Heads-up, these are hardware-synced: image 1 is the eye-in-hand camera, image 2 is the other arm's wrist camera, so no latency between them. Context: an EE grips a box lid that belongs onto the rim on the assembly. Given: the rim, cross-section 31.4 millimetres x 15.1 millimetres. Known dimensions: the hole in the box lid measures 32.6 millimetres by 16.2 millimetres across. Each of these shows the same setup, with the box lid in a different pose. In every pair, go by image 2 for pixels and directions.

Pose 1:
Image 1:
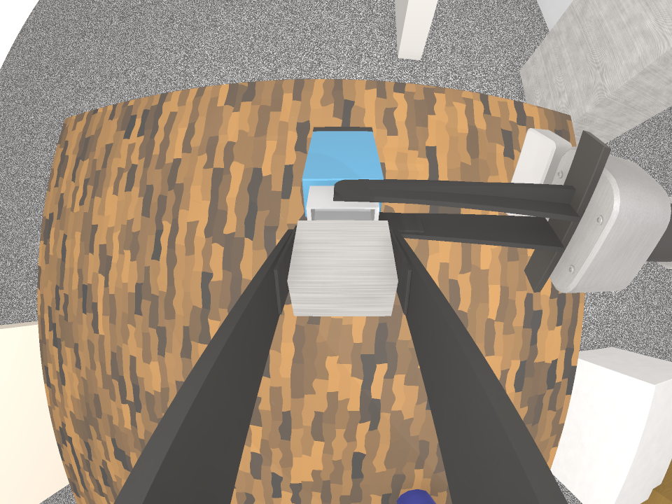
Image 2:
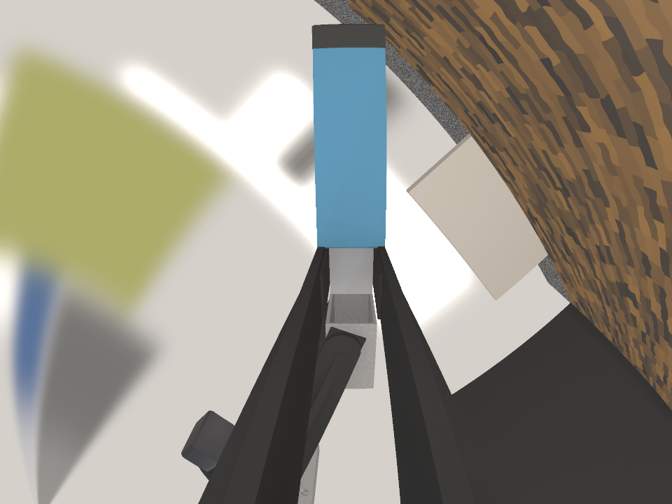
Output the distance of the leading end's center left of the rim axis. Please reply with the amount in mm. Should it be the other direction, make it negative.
0.0
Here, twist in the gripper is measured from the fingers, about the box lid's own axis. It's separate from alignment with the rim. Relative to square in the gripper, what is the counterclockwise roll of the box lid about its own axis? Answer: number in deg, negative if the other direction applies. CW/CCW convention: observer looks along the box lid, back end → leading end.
0
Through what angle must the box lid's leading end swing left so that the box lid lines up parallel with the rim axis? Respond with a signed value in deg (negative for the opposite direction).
0
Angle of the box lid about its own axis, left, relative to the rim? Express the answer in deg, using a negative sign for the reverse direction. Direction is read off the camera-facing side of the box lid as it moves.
0
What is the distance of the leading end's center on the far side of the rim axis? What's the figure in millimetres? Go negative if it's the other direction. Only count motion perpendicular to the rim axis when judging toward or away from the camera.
0.0
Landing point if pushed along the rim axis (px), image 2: (351, 276)
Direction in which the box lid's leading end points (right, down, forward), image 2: [-0.01, -0.95, -0.31]

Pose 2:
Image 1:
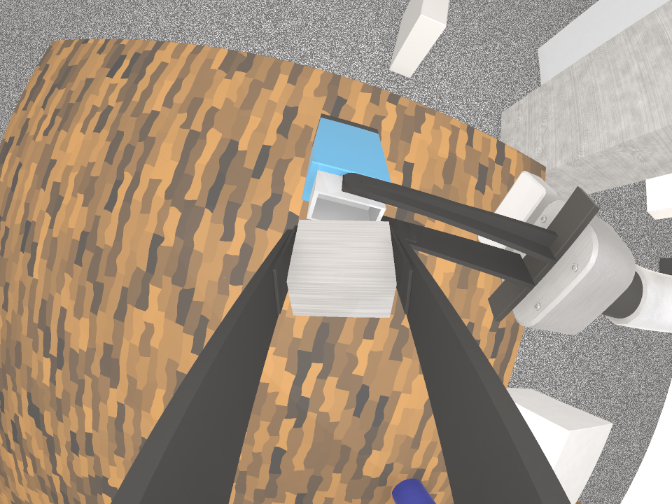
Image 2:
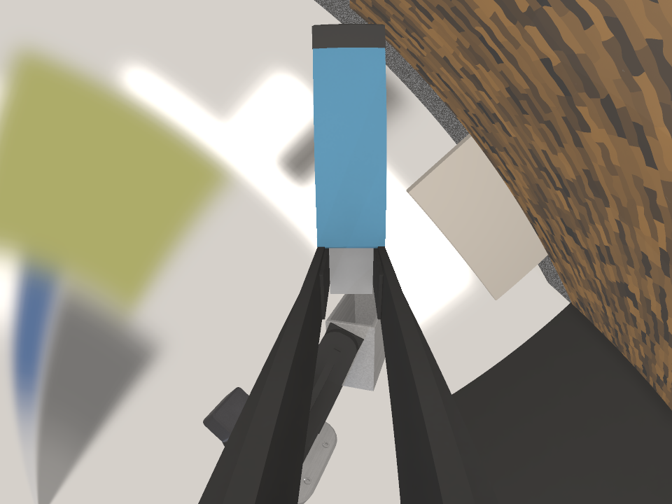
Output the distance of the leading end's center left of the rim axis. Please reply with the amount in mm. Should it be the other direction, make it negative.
-4.5
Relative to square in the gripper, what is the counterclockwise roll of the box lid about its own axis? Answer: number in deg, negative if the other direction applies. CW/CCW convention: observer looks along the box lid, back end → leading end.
0
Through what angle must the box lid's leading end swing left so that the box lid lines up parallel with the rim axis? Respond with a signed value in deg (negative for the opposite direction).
-2
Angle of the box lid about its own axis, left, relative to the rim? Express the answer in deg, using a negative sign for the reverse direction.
+17
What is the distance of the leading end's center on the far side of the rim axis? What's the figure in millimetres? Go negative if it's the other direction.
-0.4
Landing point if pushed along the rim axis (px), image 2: (362, 277)
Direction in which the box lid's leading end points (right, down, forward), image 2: [-0.04, -0.94, -0.33]

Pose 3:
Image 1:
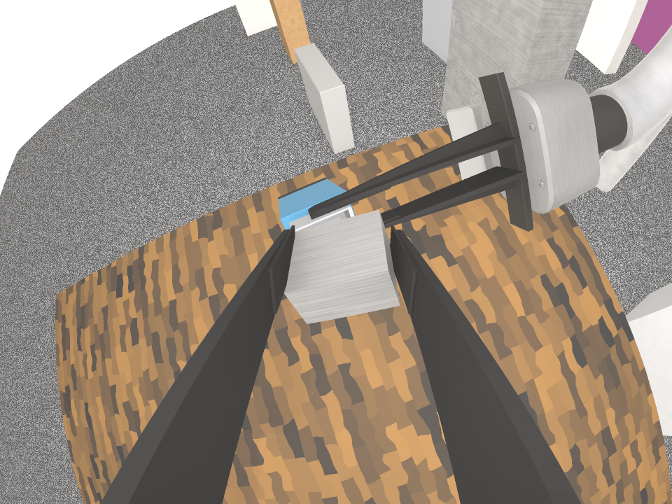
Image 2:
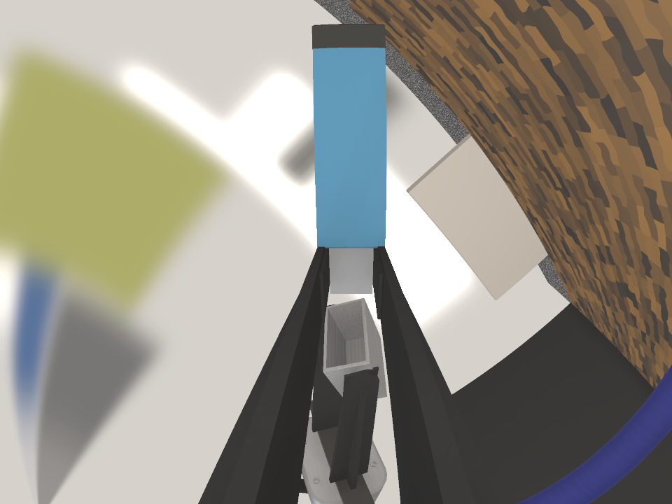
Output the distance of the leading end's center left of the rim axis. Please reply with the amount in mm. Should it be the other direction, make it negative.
+2.7
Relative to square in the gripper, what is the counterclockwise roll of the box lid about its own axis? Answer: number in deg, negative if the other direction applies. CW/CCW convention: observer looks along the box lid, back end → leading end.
+19
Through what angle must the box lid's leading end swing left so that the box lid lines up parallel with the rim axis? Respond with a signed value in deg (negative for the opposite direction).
-18
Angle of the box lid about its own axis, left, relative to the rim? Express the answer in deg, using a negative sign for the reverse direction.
+1
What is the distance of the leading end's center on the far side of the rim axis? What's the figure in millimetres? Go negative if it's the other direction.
-4.3
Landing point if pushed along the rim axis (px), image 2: (344, 281)
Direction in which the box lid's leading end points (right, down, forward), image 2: [-0.32, -0.75, -0.57]

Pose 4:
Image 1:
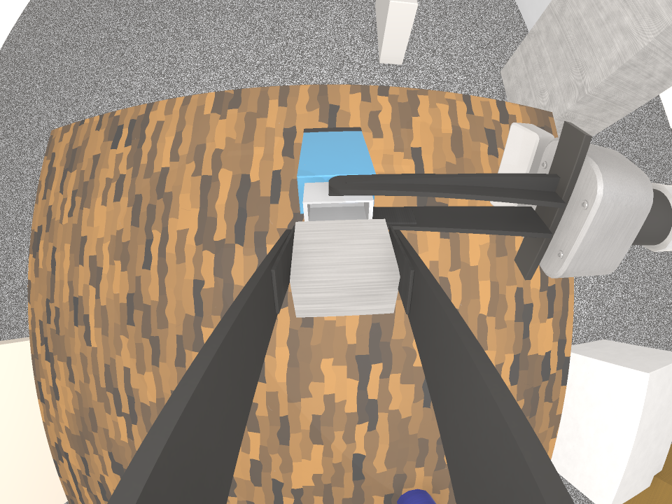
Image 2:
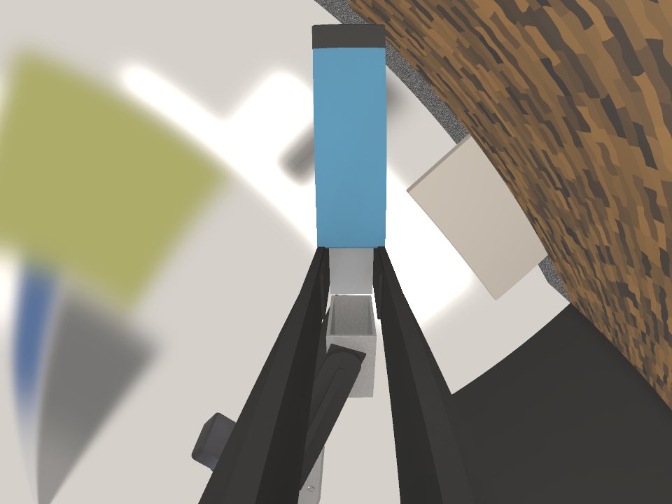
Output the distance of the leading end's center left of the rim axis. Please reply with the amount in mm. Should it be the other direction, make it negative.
-0.1
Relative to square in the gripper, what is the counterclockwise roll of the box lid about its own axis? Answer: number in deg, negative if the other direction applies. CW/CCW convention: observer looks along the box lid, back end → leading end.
0
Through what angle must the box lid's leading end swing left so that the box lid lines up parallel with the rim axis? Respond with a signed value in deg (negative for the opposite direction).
0
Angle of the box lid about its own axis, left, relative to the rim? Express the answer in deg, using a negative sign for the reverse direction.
0
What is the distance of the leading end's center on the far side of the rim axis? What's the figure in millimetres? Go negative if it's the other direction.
-0.1
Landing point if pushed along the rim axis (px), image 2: (351, 277)
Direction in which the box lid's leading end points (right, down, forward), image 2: [-0.01, -0.95, -0.31]

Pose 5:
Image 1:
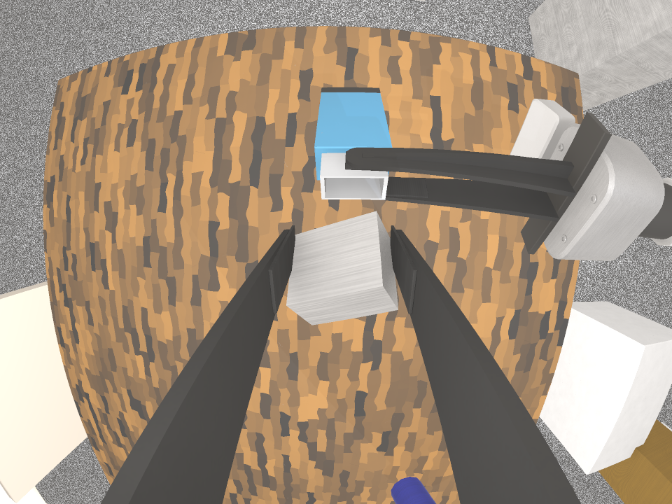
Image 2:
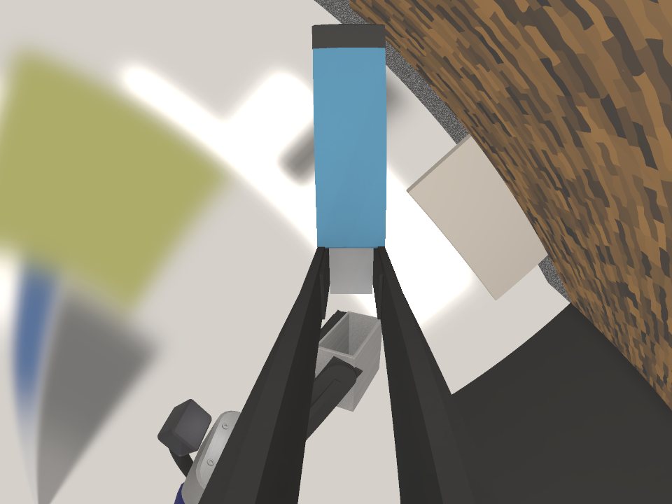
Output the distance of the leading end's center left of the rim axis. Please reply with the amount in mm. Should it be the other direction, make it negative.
+0.1
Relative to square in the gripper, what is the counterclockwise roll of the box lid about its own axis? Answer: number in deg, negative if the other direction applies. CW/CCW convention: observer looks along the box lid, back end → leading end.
+24
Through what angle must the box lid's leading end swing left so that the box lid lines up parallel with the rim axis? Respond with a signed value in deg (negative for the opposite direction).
+1
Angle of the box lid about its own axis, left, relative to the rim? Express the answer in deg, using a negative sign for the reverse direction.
+24
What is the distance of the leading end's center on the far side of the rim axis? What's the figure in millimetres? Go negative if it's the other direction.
+5.1
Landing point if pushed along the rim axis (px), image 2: (351, 272)
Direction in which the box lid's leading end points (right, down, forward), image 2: [0.00, -0.95, -0.31]

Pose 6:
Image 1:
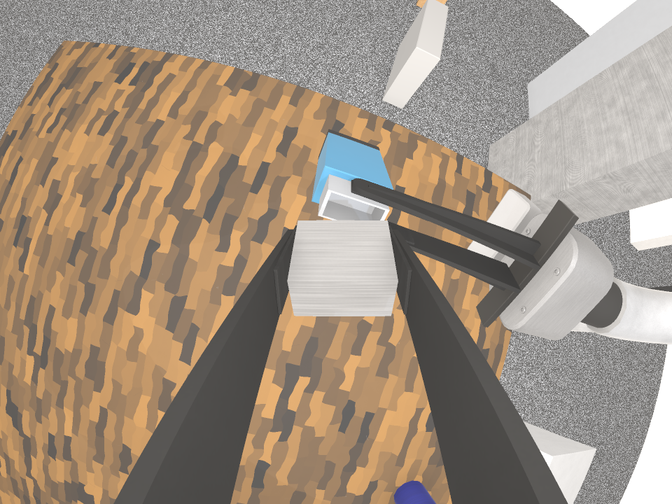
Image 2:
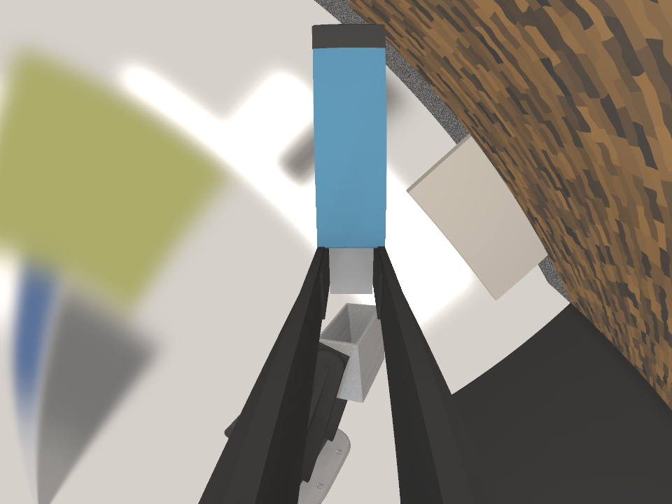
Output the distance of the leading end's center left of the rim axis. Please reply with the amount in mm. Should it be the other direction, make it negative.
0.0
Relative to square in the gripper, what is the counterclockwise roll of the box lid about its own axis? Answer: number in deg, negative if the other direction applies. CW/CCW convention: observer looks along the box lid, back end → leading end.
0
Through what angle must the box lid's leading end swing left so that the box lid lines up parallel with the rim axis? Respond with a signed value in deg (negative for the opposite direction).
-5
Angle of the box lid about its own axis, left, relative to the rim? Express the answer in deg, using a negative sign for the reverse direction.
+21
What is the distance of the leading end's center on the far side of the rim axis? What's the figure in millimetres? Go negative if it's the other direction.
+5.9
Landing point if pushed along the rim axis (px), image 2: (351, 271)
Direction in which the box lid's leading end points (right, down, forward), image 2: [-0.10, -0.95, -0.29]
